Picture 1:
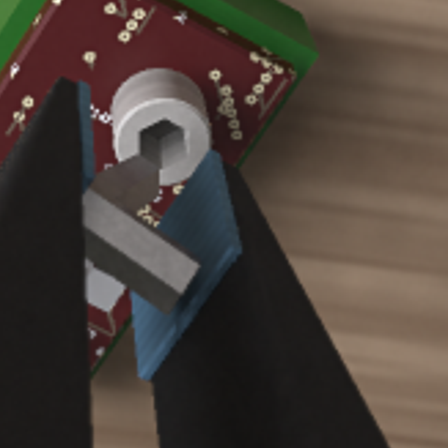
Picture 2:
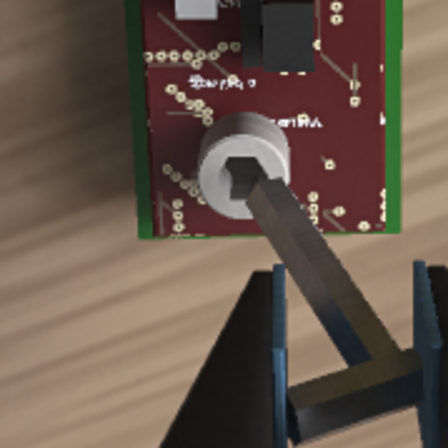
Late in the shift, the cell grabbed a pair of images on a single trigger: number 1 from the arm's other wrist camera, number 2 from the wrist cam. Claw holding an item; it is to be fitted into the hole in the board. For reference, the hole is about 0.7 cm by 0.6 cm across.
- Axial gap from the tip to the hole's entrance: 8.8 mm
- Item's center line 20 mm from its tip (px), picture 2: [338, 303]
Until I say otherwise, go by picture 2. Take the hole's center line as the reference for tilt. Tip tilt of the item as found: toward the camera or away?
As found, the tip is tilted 13° toward the camera.
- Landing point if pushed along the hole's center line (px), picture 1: [132, 142]
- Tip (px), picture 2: [267, 195]
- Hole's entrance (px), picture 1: [163, 144]
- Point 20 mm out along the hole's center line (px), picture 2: [235, 251]
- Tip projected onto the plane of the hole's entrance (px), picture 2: [268, 166]
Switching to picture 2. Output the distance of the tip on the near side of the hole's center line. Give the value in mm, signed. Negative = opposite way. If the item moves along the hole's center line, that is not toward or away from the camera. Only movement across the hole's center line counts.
2.0
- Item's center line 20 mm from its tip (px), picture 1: [105, 199]
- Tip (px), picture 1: [136, 180]
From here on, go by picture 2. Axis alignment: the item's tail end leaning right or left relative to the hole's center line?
Right
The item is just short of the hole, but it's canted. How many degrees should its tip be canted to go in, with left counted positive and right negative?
-25°
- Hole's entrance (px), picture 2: [242, 178]
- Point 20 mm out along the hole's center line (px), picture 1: [178, 237]
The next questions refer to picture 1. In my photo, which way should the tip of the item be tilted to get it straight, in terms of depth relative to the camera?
Toward the camera
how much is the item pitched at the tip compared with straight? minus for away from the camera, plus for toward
-27°
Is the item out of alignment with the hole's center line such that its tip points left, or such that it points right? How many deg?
Right, 9°
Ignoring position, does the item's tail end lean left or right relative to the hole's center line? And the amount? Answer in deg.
Left, 9°
